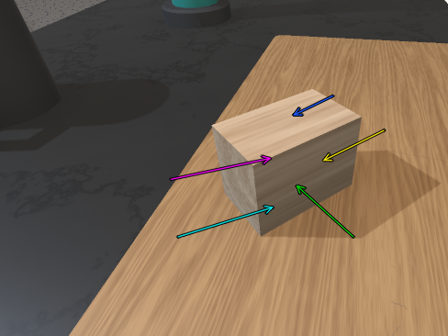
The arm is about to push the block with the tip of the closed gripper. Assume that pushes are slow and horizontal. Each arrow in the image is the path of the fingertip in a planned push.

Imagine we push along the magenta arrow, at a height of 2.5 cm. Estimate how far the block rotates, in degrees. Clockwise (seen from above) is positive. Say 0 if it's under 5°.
0
